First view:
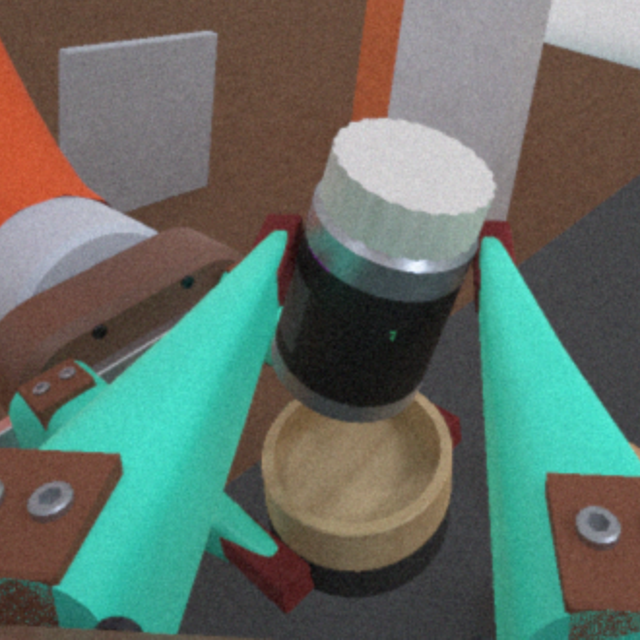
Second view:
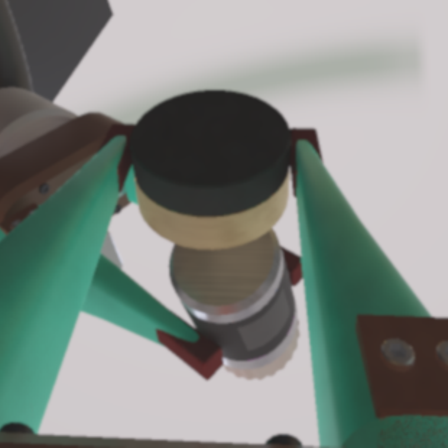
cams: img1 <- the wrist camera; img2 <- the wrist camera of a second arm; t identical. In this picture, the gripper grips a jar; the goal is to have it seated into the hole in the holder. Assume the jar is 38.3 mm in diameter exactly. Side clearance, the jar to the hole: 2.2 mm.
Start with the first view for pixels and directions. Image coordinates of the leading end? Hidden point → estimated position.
(345, 364)
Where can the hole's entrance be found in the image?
(357, 446)
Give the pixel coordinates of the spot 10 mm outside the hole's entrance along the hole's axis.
(356, 418)
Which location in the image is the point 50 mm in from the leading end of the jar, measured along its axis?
(400, 205)
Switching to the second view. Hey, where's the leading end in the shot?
(222, 254)
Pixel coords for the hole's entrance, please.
(213, 191)
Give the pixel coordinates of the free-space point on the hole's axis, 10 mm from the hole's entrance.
(214, 214)
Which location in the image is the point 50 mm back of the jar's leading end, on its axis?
(249, 318)
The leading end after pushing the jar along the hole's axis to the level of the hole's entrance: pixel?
(221, 206)
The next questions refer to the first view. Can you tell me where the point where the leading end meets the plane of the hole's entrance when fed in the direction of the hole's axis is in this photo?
(348, 426)
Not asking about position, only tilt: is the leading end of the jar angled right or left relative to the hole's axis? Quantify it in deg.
Left, 16.0°
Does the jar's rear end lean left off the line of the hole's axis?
No
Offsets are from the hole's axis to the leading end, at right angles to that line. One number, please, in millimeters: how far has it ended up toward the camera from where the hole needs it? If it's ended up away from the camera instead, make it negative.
-7 mm
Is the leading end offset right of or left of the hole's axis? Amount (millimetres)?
Left, 2 mm
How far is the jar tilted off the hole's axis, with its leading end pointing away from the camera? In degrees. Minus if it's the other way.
2.9
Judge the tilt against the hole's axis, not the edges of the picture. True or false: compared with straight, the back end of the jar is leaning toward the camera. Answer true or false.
true
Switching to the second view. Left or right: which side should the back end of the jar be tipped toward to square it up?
Left
